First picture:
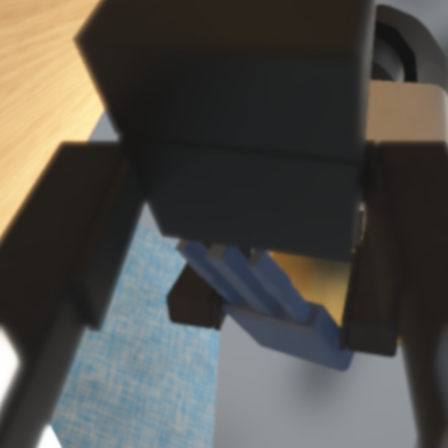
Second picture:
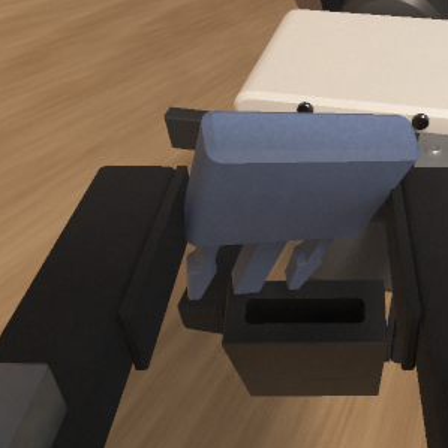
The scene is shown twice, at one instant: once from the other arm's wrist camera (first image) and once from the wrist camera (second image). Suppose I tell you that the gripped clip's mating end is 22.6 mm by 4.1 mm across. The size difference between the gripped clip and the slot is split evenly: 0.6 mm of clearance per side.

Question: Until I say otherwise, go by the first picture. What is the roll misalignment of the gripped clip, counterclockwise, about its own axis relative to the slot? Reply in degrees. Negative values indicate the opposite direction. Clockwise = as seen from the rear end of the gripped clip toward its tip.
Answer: 13
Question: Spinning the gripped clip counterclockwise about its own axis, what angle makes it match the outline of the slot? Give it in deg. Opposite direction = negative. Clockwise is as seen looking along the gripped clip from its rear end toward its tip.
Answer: -13
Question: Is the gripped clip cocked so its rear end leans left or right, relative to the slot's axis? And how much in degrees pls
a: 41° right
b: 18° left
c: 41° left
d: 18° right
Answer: d
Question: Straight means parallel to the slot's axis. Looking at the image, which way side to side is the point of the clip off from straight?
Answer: Left
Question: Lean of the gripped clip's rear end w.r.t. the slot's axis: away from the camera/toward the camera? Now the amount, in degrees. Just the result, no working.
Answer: toward, 8°
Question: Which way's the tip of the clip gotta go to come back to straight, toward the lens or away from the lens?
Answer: Toward
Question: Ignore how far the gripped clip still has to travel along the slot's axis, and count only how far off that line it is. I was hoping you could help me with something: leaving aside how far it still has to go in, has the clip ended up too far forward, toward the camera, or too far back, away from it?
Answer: back
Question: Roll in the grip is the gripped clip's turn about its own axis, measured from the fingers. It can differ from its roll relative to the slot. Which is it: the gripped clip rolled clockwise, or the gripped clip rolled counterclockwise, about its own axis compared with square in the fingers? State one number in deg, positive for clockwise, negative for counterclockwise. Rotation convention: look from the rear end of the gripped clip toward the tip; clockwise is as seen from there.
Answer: -13
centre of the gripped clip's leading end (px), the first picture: (218, 248)
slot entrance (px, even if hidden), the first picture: (263, 217)
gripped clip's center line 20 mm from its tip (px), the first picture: (261, 296)
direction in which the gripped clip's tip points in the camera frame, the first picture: [-0.37, -0.61, -0.69]
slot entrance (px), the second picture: (305, 310)
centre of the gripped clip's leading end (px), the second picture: (244, 283)
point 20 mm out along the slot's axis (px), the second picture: (297, 267)
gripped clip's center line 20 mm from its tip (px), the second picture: (268, 234)
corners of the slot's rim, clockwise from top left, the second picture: (246, 298), (364, 298), (365, 323), (244, 323)
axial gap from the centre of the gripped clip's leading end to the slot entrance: 13 mm
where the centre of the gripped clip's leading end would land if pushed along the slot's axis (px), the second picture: (254, 309)
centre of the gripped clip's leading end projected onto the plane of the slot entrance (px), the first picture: (206, 211)
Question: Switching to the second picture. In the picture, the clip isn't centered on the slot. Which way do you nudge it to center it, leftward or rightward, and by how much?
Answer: Rightward, 10 mm
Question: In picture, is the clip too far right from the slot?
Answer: No
